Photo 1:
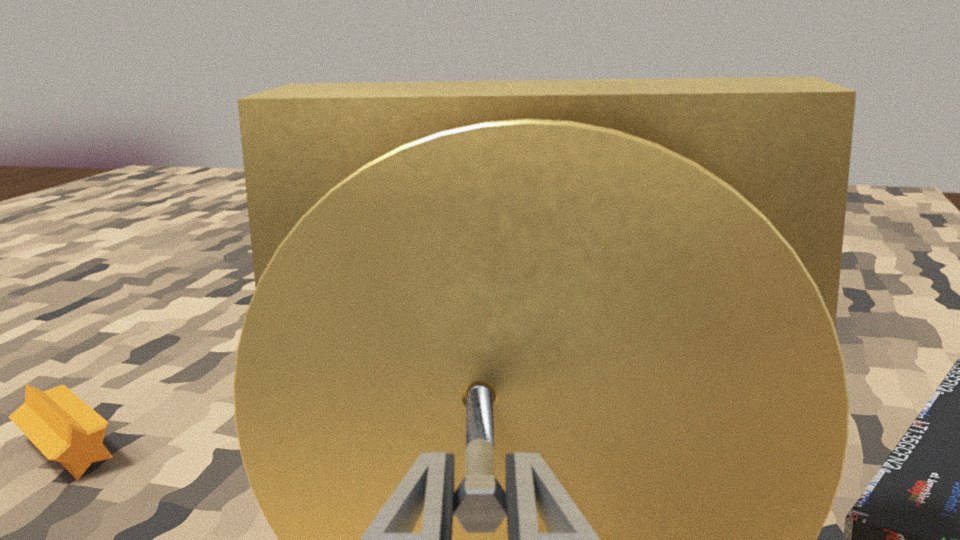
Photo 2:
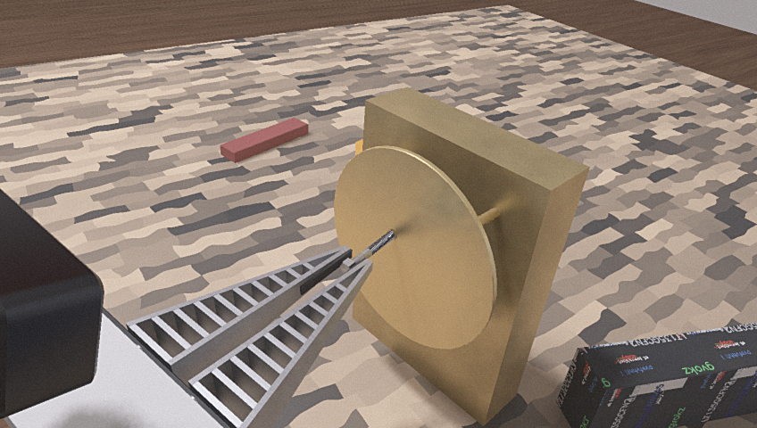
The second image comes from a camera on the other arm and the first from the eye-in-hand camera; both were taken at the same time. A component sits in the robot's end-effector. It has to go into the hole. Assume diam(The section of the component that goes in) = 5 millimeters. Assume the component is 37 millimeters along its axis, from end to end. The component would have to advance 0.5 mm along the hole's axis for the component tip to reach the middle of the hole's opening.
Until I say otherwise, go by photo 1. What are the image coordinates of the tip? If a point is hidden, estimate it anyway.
(480, 396)
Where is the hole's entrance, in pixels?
(480, 397)
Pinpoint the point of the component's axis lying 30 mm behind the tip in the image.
(480, 486)
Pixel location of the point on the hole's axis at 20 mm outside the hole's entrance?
(466, 446)
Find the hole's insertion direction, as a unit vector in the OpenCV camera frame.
[0.12, -0.28, 0.95]
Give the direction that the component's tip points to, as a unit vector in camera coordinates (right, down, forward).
[0.00, -0.35, 0.94]
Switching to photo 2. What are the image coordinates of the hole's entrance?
(392, 234)
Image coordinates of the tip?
(392, 234)
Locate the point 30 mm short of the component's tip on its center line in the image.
(355, 262)
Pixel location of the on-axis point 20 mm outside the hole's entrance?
(365, 248)
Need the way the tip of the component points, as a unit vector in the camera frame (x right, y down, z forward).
[0.64, -0.45, 0.62]
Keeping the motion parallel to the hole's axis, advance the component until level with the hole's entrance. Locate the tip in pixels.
(392, 234)
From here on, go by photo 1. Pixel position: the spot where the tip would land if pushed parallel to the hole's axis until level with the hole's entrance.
(480, 395)
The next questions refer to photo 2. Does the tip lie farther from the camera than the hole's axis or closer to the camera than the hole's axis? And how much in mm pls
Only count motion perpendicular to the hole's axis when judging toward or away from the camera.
Closer, 0.3 mm
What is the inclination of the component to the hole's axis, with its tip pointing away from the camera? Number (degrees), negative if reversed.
+1.5
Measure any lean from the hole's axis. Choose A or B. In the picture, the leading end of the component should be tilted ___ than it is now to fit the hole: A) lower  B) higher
A
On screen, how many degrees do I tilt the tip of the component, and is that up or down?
7.6°, down
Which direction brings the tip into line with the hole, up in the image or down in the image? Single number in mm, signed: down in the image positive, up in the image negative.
+0.3
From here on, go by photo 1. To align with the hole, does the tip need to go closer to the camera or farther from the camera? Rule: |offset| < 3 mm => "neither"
neither
